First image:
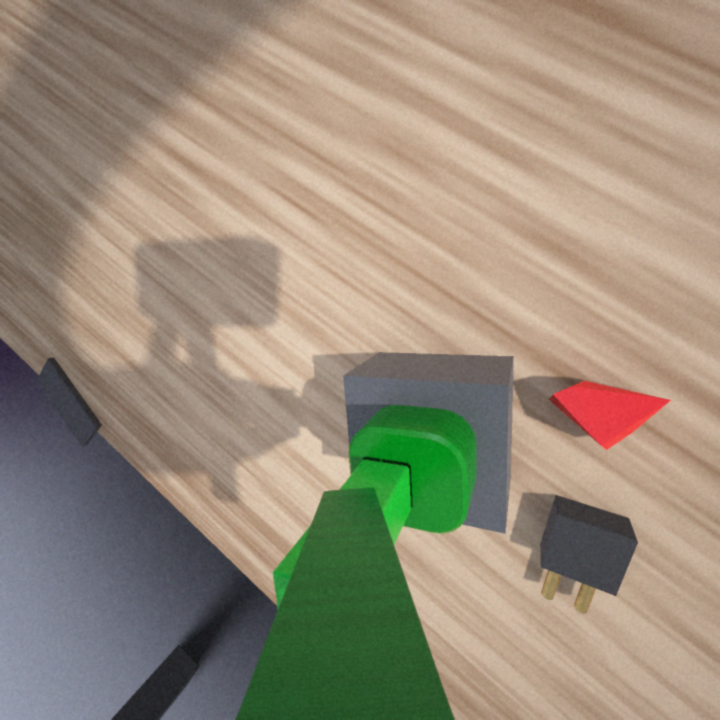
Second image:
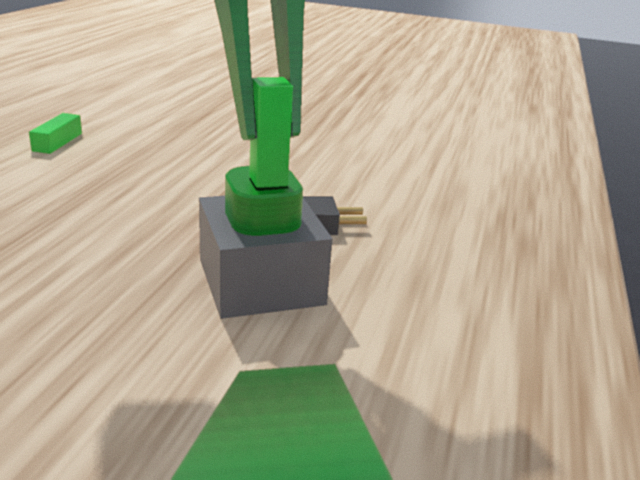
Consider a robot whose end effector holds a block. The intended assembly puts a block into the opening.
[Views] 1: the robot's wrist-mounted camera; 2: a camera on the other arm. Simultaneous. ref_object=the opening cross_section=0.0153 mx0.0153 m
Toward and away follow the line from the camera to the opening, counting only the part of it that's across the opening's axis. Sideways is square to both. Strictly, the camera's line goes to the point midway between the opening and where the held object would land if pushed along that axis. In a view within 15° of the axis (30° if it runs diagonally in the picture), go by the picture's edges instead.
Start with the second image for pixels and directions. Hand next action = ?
It's lined up and straight, so push it straight in.

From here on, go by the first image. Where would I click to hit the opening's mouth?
(387, 482)

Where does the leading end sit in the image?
(386, 484)

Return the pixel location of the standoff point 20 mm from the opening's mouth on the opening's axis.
(360, 525)

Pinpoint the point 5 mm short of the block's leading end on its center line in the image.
(380, 494)

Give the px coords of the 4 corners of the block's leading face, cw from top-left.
(363, 460), (407, 467), (409, 509), (366, 500)

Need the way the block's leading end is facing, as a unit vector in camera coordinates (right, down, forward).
[0.40, -0.24, 0.89]

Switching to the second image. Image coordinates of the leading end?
(268, 180)

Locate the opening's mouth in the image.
(268, 183)

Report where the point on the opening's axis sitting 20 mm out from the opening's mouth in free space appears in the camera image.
(270, 140)

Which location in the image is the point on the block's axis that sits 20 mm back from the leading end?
(269, 138)

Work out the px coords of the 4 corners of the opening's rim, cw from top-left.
(248, 177), (280, 175), (289, 188), (256, 191)

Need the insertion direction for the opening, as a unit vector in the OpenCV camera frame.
[-0.07, 0.88, 0.47]

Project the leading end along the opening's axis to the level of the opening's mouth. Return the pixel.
(268, 183)

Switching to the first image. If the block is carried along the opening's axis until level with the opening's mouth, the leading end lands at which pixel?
(387, 482)
